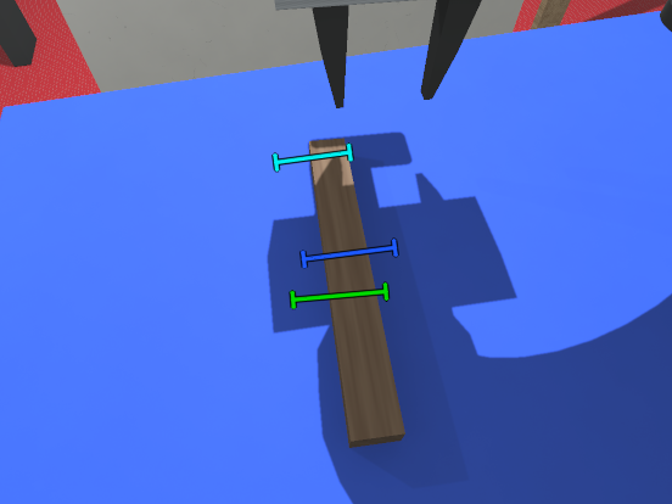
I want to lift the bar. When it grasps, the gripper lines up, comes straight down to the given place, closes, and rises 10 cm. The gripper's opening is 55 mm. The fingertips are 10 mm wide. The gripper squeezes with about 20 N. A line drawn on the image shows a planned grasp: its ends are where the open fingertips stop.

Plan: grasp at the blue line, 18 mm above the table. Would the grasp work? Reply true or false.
false
